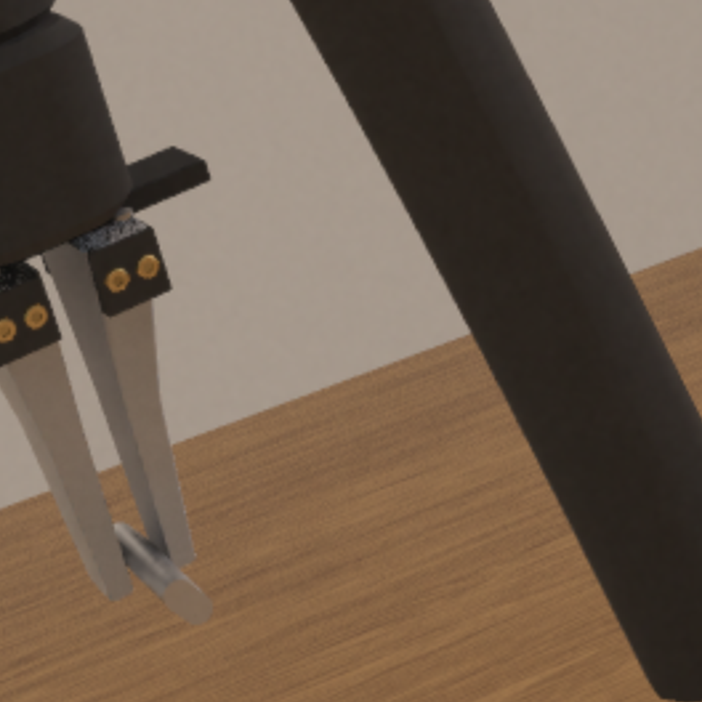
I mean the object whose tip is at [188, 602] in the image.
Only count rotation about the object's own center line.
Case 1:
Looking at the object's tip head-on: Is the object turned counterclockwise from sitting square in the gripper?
yes
